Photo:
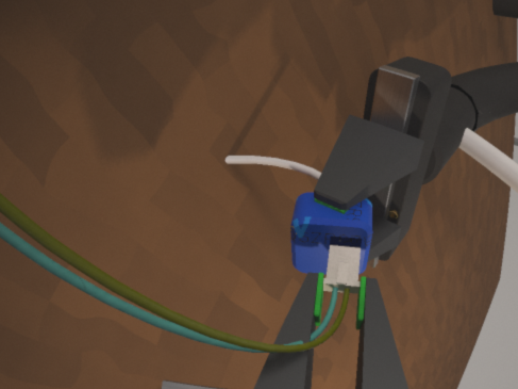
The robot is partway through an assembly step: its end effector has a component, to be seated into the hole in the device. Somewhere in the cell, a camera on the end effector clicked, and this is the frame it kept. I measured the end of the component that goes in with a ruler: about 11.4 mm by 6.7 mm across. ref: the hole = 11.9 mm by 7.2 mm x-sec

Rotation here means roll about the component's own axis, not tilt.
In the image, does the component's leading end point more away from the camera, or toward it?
away
